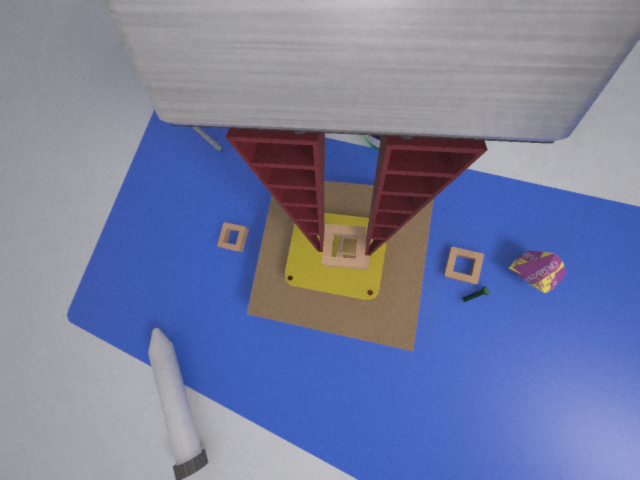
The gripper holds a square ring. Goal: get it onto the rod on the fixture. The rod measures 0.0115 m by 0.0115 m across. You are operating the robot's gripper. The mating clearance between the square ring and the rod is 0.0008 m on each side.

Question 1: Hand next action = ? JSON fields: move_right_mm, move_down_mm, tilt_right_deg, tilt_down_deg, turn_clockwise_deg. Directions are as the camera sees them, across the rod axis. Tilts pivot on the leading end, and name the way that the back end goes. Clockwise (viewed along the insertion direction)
{"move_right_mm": -0.3, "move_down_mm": -4.7, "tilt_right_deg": -10, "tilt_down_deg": -1, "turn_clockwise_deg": 5}
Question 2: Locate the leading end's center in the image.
(344, 247)
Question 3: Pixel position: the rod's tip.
(349, 245)
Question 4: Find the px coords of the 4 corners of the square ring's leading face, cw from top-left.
(325, 226), (365, 229), (363, 269), (322, 266)
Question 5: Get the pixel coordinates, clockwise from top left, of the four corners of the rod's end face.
(343, 238), (357, 240), (355, 253), (341, 251)
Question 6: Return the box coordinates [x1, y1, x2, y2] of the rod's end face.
[341, 238, 357, 253]
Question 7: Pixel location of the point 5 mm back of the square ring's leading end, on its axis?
(344, 246)
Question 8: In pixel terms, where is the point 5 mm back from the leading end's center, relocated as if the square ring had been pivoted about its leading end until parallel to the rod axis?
(342, 246)
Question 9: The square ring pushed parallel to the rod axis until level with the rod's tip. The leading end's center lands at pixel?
(350, 253)
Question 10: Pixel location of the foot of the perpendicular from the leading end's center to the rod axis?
(343, 239)
